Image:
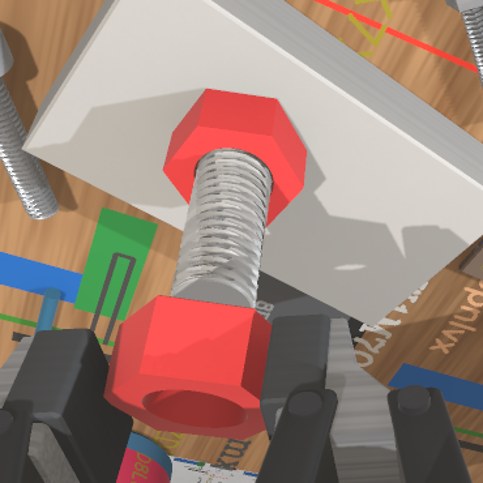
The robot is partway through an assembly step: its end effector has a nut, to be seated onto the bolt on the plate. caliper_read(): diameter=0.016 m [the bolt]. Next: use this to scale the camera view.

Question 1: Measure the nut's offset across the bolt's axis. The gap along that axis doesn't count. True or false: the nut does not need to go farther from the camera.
False
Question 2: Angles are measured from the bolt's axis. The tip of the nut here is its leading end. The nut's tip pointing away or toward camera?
toward
